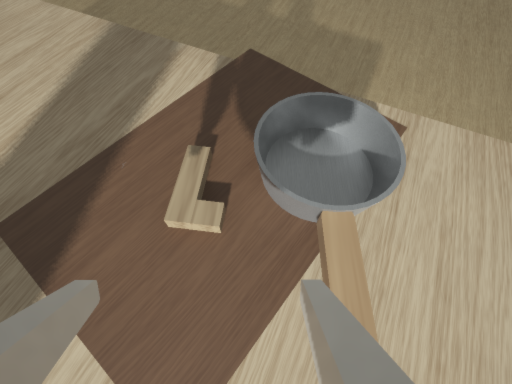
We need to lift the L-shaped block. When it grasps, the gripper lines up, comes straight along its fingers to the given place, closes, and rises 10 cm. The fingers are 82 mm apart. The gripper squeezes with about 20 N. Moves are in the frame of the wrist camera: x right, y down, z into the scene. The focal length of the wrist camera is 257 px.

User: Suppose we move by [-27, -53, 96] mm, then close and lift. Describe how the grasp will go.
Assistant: The fingers miss it, and close on air.

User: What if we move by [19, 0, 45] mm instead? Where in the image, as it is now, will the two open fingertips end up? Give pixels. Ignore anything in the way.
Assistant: [179, 260] and [320, 259]

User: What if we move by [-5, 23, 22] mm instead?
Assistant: [116, 318] and [283, 317]

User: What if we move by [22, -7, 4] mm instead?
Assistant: [156, 268] and [350, 267]
